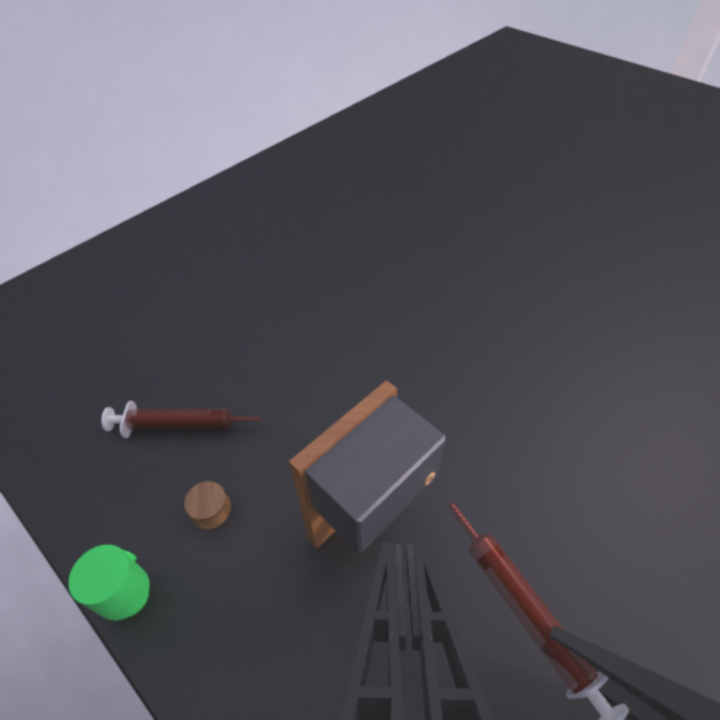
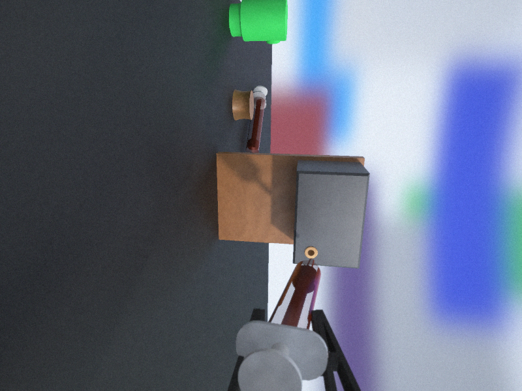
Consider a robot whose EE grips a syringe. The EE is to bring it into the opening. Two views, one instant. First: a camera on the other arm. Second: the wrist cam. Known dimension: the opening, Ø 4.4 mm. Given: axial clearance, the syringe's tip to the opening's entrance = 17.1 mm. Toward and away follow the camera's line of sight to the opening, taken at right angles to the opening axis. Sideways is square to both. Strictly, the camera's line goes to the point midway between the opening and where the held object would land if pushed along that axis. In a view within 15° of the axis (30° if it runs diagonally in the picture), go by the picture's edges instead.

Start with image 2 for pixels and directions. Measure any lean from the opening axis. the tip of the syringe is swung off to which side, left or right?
right
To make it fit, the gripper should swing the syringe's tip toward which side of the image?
Left
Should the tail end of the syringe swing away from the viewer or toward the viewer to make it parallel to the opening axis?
away
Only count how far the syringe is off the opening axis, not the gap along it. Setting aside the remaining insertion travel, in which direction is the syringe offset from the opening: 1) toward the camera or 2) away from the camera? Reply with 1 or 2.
1
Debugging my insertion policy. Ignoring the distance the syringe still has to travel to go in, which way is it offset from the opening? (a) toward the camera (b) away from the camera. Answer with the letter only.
a
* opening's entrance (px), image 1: (430, 479)
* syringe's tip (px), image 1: (450, 504)
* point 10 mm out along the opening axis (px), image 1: (444, 491)
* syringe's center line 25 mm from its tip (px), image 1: (481, 545)
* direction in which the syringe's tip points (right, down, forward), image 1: [-0.55, -0.72, 0.43]
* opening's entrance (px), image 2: (311, 252)
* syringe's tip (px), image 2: (311, 260)
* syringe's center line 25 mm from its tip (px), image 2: (306, 274)
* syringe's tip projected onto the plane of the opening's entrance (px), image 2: (311, 248)
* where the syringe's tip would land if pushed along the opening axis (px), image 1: (426, 483)
